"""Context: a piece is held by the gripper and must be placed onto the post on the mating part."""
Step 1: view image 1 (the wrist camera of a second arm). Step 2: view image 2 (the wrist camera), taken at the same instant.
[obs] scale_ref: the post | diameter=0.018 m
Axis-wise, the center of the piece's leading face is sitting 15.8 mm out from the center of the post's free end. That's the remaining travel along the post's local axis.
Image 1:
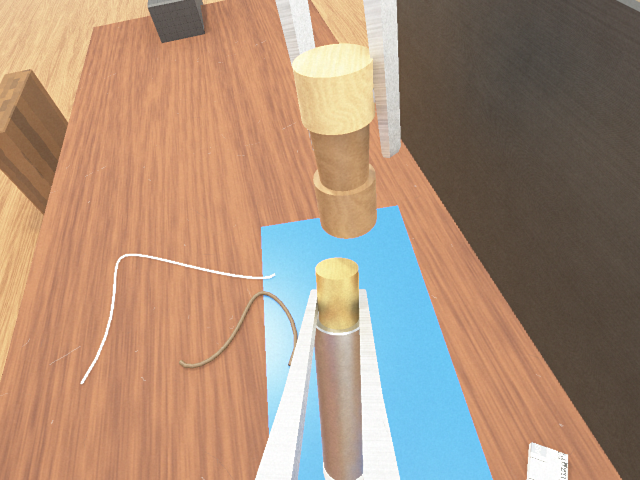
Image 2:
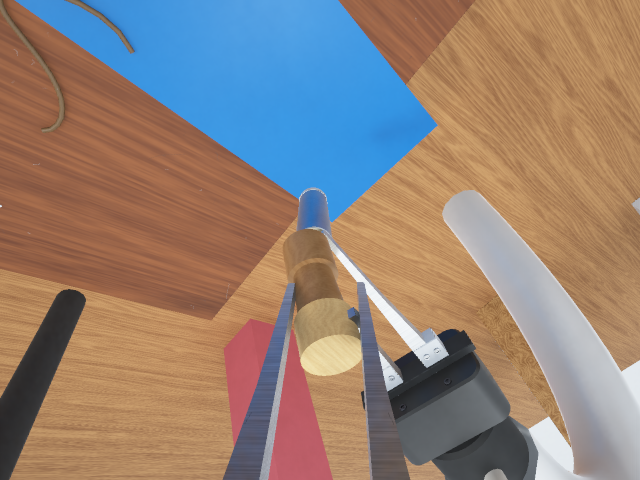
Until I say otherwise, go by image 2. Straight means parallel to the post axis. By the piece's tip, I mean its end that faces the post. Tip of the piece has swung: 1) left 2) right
1

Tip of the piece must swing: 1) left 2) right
2

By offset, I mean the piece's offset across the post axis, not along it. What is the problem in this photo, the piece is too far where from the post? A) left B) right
A

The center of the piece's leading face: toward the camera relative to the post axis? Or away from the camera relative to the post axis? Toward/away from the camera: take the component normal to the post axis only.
toward

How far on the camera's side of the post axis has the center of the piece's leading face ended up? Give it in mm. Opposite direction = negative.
14

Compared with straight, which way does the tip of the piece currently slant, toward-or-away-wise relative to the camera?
Toward the camera

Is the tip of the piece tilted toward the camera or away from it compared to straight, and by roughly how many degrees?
Toward the camera, 17°
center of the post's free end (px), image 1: (336, 268)
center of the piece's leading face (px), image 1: (348, 219)
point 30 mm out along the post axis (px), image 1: (334, 200)
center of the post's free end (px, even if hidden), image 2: (314, 260)
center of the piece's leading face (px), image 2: (305, 247)
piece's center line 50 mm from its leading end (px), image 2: (324, 321)
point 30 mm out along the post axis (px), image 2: (315, 285)
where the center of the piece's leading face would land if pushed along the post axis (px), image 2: (305, 237)
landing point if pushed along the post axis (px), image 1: (349, 251)
